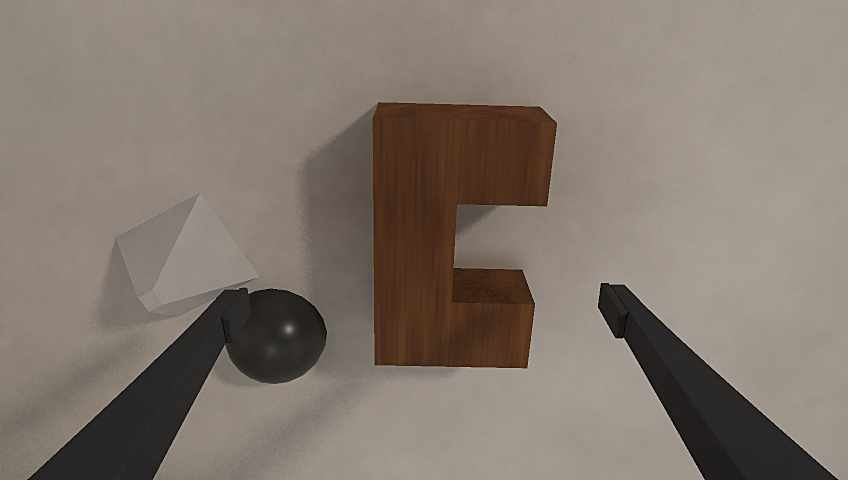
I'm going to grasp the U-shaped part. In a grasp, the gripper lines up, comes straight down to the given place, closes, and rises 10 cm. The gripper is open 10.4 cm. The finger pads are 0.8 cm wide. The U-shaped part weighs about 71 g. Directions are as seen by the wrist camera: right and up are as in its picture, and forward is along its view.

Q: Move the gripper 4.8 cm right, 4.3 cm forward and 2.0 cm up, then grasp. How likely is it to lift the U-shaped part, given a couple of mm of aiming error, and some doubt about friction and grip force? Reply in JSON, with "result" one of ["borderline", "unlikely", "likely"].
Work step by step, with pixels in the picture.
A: Open fingertips: (414, 233) and (692, 229)
Their height above the table: 1.0 cm
Way in: a finger hits the U-shaped part at (407, 243).
Answer: {"result": "unlikely"}

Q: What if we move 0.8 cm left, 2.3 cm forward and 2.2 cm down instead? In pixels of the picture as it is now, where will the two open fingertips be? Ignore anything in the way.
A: (246, 358) and (554, 354)

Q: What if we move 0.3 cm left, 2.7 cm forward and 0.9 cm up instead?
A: (264, 266) and (564, 261)
